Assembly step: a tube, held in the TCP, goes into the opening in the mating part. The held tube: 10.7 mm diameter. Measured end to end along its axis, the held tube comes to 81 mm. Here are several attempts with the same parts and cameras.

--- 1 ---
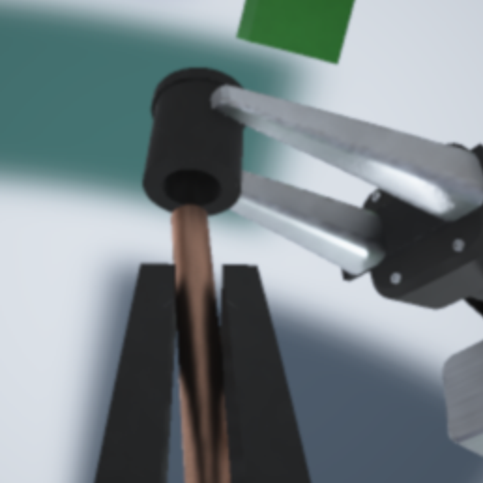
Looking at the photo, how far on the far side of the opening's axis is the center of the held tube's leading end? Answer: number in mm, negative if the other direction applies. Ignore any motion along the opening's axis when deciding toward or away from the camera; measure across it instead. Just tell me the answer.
+2.1

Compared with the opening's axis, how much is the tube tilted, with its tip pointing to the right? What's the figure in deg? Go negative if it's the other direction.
-8

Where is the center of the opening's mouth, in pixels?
x=191, y=188

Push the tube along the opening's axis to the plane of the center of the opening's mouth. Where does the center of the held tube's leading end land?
x=191, y=192

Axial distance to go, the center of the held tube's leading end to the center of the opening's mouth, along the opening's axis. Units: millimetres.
9.1 mm

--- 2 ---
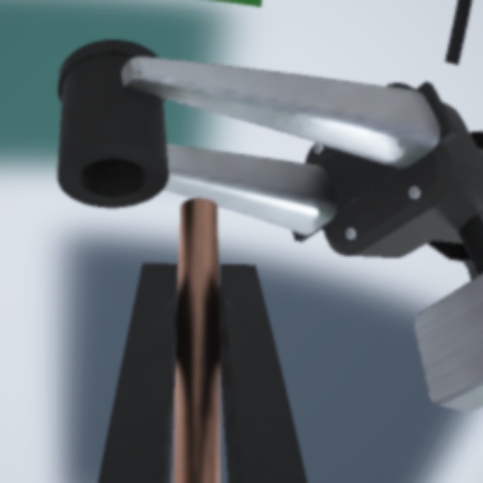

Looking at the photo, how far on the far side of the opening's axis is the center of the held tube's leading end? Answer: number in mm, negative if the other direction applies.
+14.2

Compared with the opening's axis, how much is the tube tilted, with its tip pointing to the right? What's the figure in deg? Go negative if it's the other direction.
+5

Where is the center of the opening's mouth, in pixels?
x=113, y=178

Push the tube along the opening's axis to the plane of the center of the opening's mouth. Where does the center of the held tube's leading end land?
x=198, y=202

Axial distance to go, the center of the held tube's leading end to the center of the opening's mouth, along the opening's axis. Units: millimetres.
1.8 mm

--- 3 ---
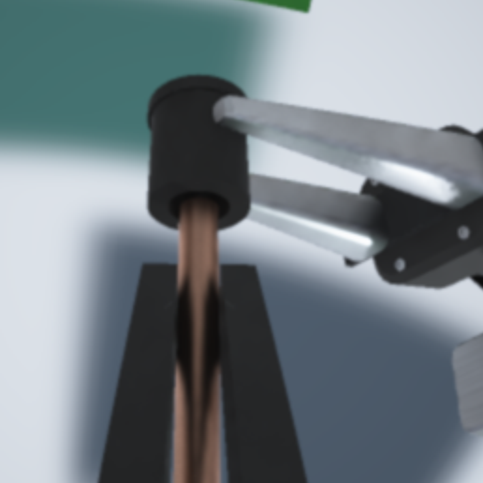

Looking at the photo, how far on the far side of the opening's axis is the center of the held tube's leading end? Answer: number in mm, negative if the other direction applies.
0.0

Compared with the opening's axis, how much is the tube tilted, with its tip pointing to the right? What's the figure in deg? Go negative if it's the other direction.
0

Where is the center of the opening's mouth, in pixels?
x=198, y=207

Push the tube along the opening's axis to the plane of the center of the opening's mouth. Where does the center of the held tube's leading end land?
x=198, y=207

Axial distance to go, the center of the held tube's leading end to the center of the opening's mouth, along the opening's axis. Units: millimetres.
0.2 mm

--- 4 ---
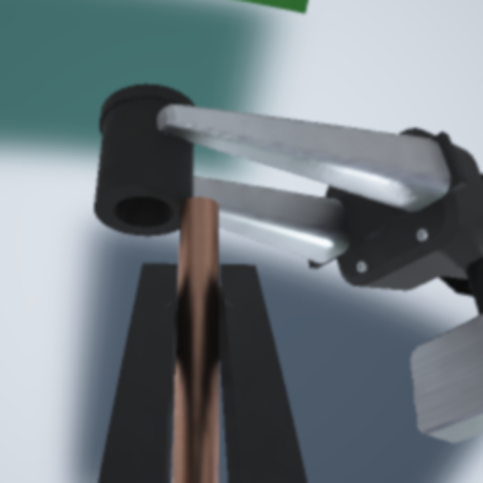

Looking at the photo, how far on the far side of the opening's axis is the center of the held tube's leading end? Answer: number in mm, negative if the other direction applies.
-7.5

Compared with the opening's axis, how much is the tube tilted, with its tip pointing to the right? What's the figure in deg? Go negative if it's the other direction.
0

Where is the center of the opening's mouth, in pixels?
x=143, y=212

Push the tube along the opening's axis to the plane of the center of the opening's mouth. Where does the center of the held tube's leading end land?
x=199, y=200

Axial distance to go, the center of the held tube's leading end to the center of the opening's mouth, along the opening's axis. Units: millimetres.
2.1 mm

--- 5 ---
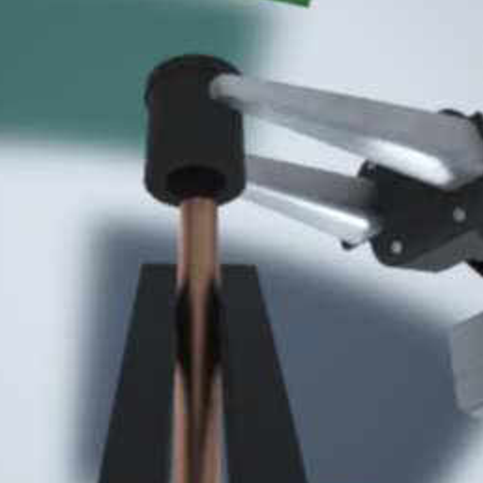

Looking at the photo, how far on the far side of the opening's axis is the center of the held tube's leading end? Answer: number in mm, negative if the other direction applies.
+1.6

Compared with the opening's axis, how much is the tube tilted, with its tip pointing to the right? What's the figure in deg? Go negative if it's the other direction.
0

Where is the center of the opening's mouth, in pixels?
x=195, y=183

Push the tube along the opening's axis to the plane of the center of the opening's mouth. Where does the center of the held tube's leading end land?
x=198, y=186

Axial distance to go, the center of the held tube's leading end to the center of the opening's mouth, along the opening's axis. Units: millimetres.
7.2 mm

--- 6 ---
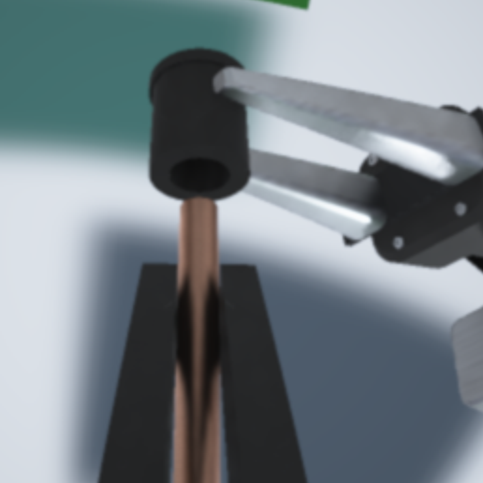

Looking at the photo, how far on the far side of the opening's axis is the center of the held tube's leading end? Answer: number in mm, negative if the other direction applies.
+1.8

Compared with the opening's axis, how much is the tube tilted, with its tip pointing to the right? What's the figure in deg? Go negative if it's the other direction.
0

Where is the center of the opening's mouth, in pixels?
x=199, y=175

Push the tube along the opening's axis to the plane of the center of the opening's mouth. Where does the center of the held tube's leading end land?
x=198, y=179

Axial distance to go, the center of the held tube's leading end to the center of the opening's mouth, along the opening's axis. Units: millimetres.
9.7 mm

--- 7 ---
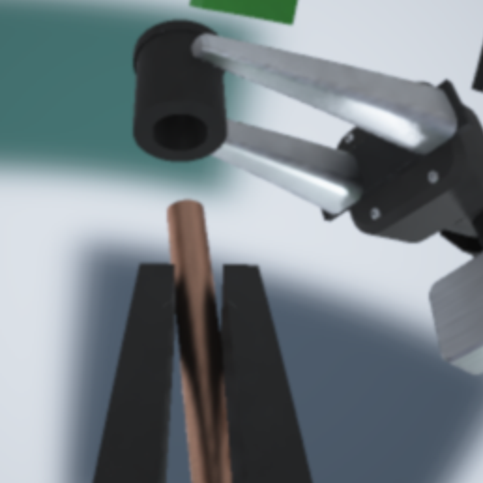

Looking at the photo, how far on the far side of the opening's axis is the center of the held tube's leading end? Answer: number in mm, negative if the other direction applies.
+1.4

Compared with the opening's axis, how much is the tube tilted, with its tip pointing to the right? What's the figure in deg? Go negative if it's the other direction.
-5

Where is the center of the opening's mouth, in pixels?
x=180, y=133

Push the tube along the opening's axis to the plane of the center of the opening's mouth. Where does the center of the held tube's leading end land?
x=184, y=135

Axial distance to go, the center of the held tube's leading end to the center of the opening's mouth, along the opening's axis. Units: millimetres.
27.5 mm

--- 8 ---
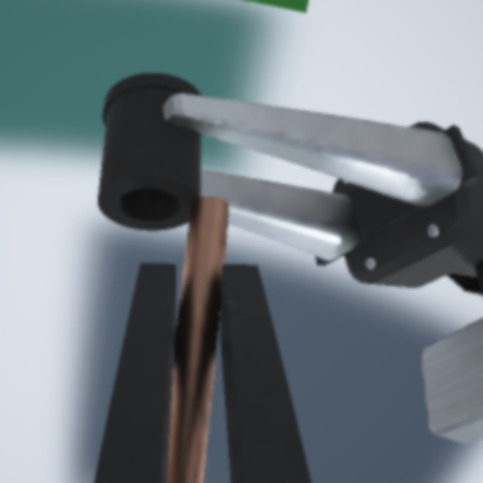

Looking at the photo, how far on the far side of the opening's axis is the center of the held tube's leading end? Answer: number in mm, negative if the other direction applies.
-1.8

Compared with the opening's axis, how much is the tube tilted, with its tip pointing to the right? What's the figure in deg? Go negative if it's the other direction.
+5

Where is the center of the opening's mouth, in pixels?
x=149, y=205

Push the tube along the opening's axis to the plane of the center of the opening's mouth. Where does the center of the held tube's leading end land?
x=210, y=203

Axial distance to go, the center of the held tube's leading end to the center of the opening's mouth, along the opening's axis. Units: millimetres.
0.8 mm
